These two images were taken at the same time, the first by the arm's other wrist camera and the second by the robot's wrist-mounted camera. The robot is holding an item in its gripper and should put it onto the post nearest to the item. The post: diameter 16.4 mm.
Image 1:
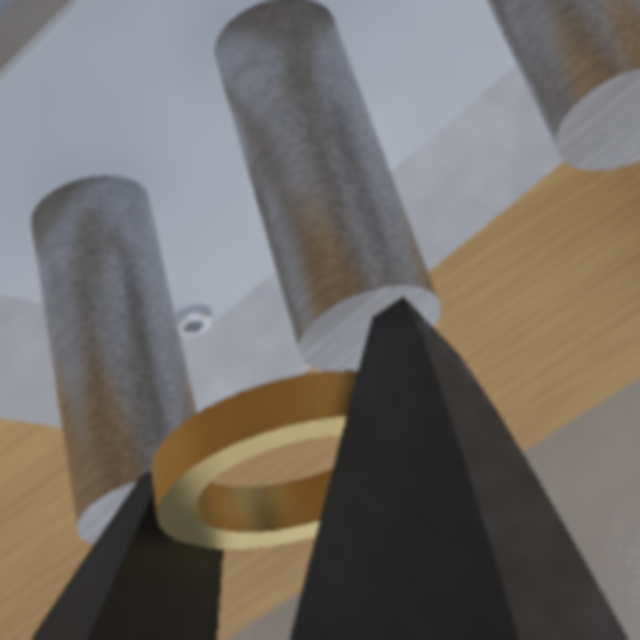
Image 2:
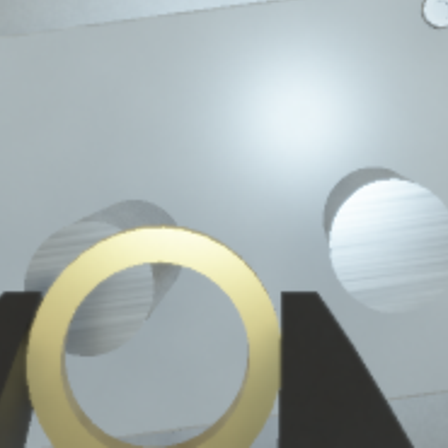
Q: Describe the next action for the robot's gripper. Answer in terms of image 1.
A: Swing the item's tail end 4° to the right, pivoting on its leading end. Shift the item 11.4 mm to the right. Then push it straight on.
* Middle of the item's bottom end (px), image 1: [291, 438]
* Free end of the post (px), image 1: [370, 329]
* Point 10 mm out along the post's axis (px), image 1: [397, 411]
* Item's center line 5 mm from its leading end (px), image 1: [300, 485]
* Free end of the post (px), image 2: [88, 288]
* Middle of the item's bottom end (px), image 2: [157, 350]
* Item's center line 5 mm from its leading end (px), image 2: [155, 358]
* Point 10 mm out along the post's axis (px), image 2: [75, 299]
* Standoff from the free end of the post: 9.0 mm
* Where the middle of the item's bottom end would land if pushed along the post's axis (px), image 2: [164, 337]
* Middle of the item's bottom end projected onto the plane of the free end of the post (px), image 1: [271, 363]
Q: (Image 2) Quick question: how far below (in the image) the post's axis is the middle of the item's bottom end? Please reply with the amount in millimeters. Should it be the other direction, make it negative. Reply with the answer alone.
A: 6.0
